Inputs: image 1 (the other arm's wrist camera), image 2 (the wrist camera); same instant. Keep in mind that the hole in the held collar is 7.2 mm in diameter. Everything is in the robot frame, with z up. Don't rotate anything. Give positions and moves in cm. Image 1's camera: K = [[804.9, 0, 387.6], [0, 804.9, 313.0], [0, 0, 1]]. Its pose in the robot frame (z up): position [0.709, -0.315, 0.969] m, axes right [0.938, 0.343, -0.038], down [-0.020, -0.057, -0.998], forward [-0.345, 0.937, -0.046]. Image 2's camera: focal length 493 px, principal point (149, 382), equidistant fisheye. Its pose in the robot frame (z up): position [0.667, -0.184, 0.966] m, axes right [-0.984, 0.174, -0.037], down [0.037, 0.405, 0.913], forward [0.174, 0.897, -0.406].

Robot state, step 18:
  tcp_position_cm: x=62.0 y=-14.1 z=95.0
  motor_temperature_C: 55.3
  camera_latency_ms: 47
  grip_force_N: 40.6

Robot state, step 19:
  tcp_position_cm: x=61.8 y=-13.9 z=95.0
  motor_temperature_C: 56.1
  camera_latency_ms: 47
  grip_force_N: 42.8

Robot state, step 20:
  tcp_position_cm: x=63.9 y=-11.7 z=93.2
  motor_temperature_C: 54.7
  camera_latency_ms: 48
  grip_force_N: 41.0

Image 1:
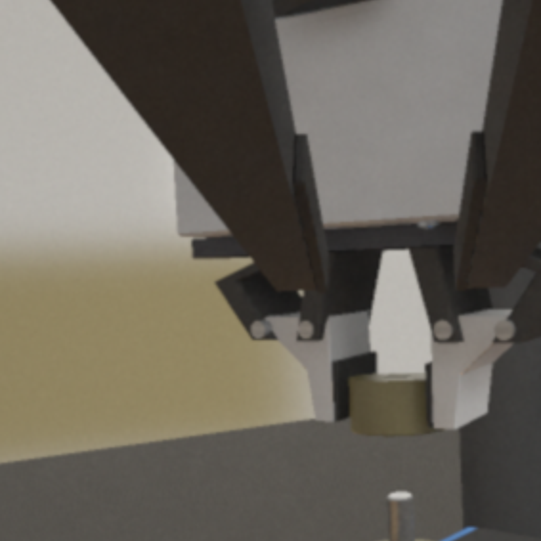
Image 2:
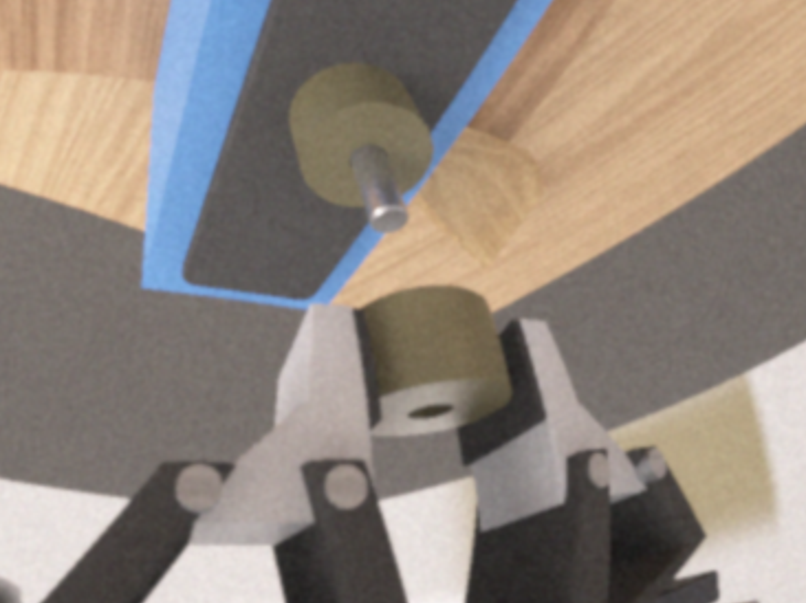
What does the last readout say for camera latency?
48 ms
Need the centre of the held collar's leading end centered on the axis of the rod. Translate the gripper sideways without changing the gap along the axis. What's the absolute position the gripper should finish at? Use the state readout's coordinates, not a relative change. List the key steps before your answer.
Now at x=63.9 y=-11.7 z=93.2
Move by x=0.2 y=-0.6 z=0.0
x: 63.9 + 0.2 = 64.1
y: -11.7 - 0.6 = -12.3
z: 93.2 + 0.0 = 93.2
Answer: x=64.1 y=-12.3 z=93.2
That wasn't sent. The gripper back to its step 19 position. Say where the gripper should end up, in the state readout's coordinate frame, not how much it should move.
x=61.8 y=-13.9 z=95.0
